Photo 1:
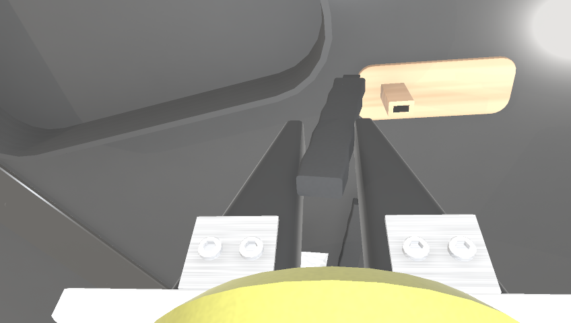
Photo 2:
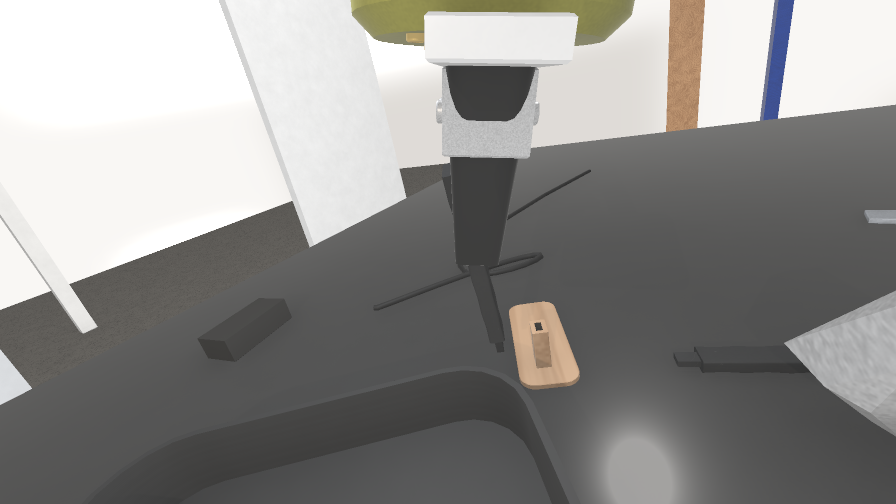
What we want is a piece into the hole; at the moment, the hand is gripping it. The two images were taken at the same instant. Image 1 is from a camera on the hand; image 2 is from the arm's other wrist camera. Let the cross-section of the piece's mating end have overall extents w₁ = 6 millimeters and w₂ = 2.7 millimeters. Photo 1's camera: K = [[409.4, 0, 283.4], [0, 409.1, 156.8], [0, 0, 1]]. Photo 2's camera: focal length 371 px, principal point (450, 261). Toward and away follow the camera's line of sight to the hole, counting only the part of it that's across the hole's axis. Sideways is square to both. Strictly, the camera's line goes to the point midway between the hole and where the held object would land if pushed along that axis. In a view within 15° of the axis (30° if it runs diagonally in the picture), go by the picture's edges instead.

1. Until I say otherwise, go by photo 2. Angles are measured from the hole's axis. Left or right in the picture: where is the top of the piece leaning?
Left

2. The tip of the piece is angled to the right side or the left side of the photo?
It is angled to the right side.

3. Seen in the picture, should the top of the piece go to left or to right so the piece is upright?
right

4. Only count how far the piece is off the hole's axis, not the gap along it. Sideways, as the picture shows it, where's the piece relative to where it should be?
Too far left

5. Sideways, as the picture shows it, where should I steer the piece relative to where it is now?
Further right

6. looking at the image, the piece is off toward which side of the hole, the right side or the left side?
the left side

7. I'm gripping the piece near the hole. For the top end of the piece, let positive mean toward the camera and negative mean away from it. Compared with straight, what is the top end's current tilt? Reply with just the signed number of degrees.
11.6

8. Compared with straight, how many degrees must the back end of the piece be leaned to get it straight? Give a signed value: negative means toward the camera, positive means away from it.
+11.6°

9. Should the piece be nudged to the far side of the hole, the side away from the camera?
Yes

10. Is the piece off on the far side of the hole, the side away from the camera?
No
